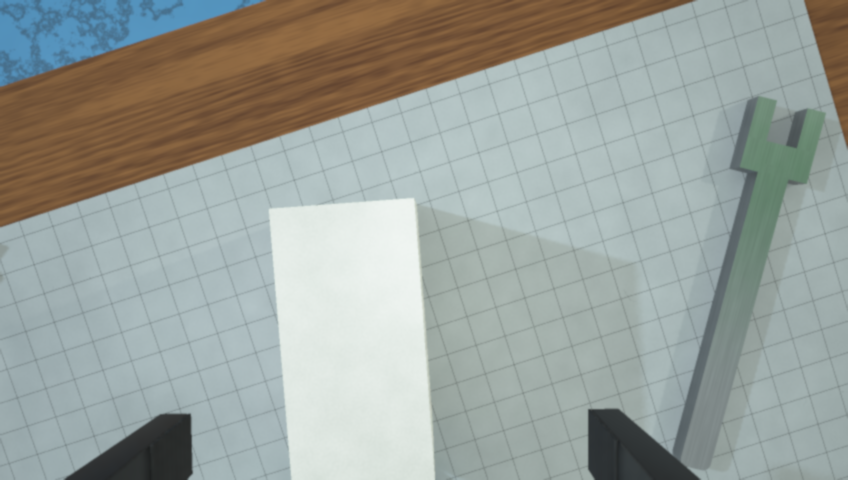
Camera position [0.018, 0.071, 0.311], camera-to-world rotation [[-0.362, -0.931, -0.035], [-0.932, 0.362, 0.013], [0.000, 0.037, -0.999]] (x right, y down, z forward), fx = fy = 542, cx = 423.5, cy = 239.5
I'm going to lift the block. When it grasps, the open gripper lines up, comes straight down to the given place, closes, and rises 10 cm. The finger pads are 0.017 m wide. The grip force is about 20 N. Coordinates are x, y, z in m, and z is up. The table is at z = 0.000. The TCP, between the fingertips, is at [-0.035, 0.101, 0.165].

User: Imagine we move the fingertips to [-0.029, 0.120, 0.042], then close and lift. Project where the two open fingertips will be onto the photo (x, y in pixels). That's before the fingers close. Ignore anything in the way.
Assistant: [259, 343] and [474, 341]

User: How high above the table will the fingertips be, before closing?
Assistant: 0.042 m

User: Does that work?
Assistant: Yes

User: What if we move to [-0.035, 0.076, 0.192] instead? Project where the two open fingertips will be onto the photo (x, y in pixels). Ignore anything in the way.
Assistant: [246, 452] and [730, 447]

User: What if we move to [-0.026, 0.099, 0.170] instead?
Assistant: [179, 415] and [587, 410]

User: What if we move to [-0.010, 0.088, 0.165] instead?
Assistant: [204, 340] and [602, 335]

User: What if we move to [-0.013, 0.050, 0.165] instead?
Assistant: [336, 300] and [735, 296]

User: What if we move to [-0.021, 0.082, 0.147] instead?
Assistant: [259, 352] and [612, 348]
